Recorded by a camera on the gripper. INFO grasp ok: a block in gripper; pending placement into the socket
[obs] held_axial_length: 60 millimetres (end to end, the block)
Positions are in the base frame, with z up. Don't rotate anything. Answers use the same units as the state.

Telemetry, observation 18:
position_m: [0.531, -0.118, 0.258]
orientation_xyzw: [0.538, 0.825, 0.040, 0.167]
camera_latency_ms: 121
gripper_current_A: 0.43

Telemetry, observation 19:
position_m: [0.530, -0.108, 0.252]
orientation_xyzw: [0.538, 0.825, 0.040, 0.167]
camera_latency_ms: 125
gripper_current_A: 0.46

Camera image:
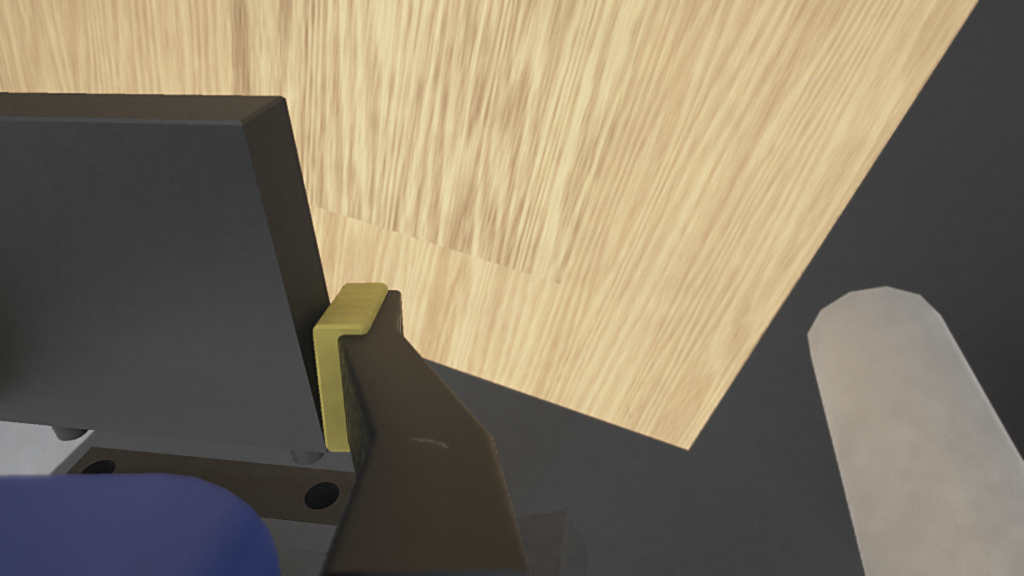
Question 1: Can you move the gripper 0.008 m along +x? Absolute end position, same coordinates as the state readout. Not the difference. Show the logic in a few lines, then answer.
Now at [0.530, -0.108, 0.252]
Move by [0.008, 0.000, 0.000]
x: 0.530 + 0.008 = 0.538
y: -0.108 + 0.000 = -0.108
z: 0.252 + 0.000 = 0.252
Answer: [0.538, -0.108, 0.252]
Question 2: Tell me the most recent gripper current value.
0.46 A
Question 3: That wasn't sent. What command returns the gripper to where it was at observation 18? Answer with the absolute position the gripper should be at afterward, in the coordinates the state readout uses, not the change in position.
[0.531, -0.118, 0.258]
